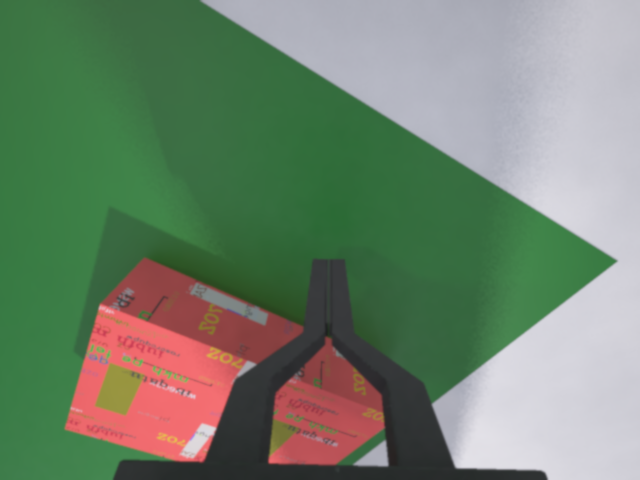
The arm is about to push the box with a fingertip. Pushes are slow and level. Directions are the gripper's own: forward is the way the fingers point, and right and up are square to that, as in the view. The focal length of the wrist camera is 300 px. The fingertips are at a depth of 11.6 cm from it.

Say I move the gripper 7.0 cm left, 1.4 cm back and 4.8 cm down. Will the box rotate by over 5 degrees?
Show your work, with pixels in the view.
The push goes from (328, 266) to (181, 351).
In the view, it goes mostly left.
The center of mass is at (232, 394).
The push's line passes above the center of mass.
Pushing left, above the center of mass, turns it counterclockwise.
Answer: Yes.
